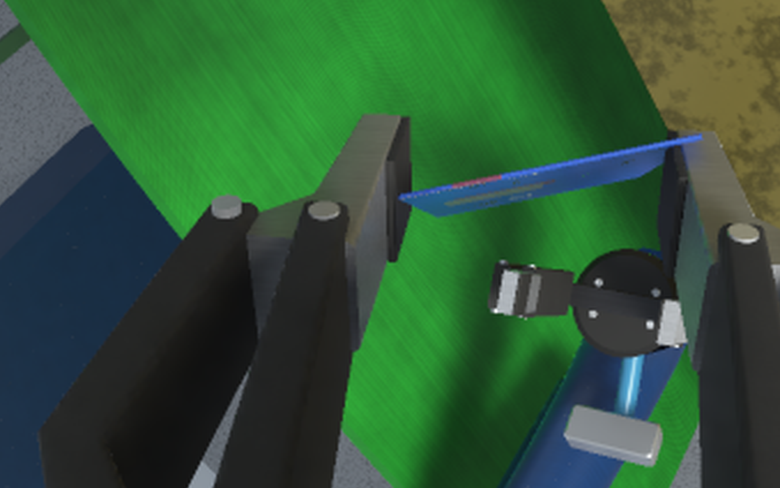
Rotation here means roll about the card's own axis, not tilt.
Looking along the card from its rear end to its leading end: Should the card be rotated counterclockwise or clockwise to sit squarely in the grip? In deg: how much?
clockwise, 14 degrees

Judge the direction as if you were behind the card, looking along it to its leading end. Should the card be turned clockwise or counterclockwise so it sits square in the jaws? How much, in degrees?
clockwise, 14 degrees

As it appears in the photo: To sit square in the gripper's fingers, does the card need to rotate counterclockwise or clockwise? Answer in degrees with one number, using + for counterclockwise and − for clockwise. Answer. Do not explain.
-14
